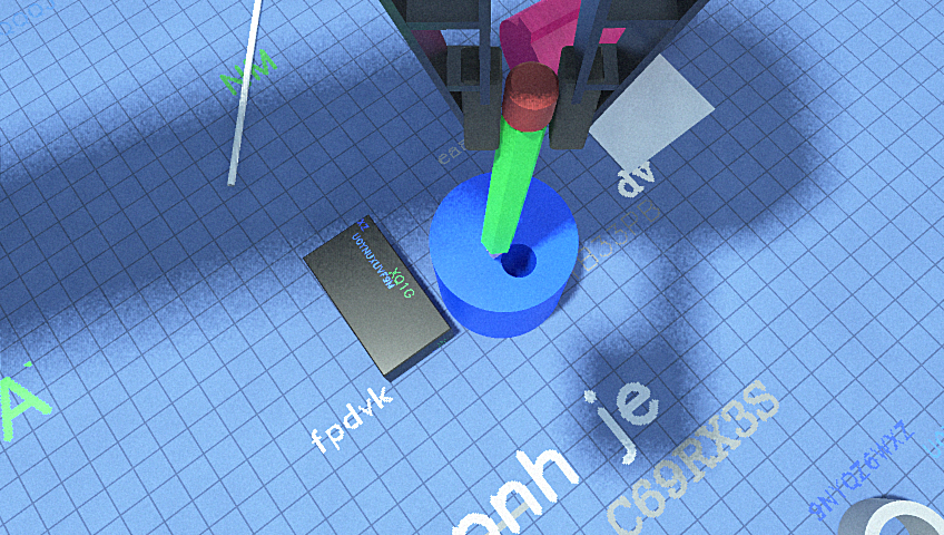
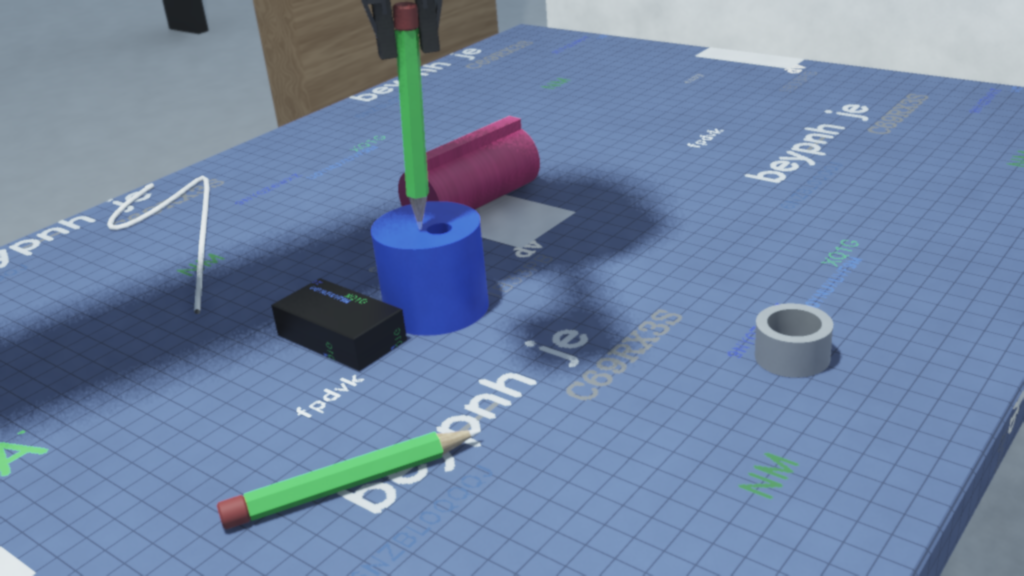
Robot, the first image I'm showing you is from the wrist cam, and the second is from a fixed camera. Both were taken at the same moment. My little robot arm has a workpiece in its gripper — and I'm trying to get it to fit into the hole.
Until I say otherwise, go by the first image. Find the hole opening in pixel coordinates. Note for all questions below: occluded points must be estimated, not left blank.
[518, 260]
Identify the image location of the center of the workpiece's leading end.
[493, 257]
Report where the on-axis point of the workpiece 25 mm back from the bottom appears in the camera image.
[498, 232]
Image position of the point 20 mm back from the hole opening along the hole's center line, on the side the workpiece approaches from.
[521, 241]
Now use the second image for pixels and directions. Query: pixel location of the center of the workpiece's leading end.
[420, 229]
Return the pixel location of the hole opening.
[439, 228]
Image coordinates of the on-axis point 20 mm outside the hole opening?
[434, 190]
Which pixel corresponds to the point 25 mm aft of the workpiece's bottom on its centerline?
[416, 180]
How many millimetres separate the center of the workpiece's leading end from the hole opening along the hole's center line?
1.2 mm
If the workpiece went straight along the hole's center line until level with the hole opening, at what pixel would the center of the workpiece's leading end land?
[420, 231]
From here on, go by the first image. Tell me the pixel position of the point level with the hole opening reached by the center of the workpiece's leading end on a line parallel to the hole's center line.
[493, 258]
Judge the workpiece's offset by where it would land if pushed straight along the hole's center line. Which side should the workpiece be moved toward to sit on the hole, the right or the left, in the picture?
right
